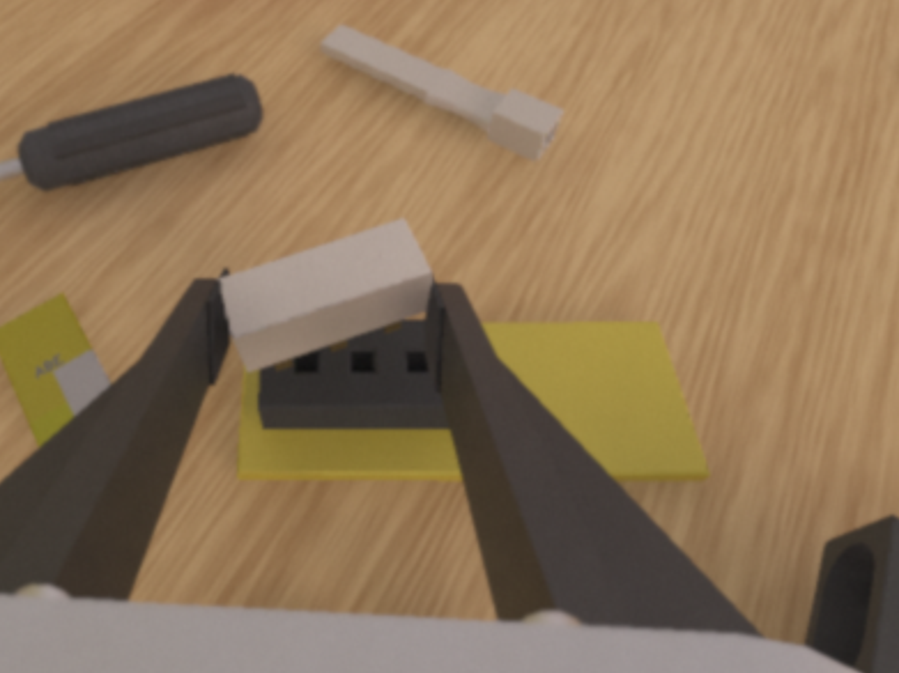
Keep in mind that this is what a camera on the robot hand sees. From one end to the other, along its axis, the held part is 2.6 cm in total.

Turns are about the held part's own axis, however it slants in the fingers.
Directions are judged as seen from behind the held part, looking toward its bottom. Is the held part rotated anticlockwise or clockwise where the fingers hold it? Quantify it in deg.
19.5 deg anticlockwise
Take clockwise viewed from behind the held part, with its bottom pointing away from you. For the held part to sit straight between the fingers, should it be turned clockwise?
Yes
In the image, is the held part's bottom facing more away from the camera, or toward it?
Away
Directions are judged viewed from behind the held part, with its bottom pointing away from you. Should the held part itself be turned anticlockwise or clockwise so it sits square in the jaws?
Clockwise
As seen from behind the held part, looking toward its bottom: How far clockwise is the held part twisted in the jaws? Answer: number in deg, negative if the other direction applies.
-19.5
